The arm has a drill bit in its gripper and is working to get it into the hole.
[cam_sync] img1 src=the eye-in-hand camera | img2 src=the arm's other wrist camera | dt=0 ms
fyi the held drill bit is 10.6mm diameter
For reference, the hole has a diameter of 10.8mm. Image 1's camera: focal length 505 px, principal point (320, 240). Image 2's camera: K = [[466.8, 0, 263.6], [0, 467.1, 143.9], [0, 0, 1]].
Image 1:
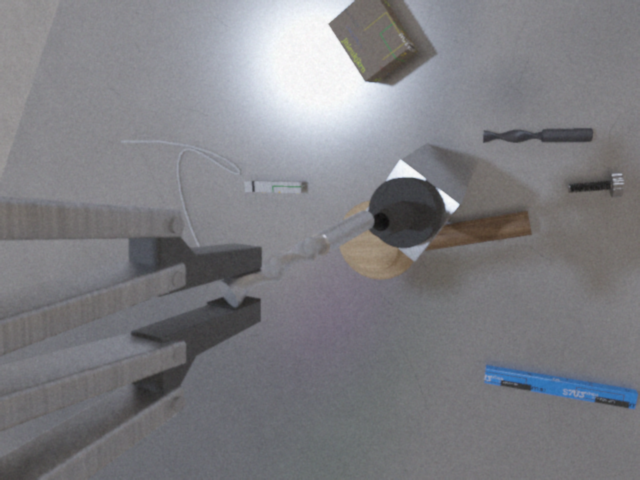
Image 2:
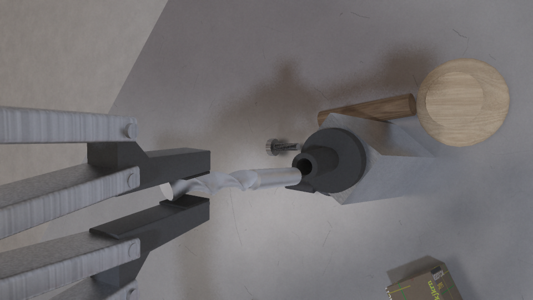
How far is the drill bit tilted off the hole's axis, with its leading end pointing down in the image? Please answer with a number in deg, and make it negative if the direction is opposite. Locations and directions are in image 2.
+6
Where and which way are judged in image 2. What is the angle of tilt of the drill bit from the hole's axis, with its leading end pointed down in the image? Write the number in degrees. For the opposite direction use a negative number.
+6
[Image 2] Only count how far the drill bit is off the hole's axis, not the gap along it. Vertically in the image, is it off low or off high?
Low
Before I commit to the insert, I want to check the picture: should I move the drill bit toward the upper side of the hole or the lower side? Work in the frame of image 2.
Move it toward the upper side in the picture.
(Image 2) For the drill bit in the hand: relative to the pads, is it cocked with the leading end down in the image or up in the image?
down
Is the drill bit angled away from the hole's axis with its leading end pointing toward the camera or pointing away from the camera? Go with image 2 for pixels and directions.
away
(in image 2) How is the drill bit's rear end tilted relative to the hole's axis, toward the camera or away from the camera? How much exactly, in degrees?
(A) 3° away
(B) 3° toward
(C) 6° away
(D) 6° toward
B
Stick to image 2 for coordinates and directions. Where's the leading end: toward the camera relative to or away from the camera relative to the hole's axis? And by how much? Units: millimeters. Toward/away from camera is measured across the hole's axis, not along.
toward, 0.1 mm
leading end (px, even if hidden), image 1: (365, 219)
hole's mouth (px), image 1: (380, 222)
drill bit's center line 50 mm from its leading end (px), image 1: (321, 243)
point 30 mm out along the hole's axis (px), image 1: (358, 228)
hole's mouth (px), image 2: (304, 166)
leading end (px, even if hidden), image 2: (294, 176)
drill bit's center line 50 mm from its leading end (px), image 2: (252, 179)
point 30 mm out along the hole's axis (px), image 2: (283, 173)
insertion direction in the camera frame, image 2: [0.47, -0.09, 0.88]
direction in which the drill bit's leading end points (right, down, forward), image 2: [0.47, 0.02, 0.88]
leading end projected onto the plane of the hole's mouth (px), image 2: (306, 171)
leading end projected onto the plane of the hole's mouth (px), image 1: (378, 216)
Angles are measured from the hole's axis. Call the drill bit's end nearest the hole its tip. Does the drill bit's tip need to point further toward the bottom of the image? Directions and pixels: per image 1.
Yes
